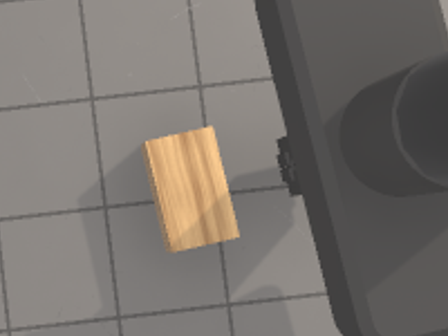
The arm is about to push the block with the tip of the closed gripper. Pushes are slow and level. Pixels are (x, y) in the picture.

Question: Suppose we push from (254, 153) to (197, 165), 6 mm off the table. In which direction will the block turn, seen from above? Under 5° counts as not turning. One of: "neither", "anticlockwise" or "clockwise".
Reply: anticlockwise
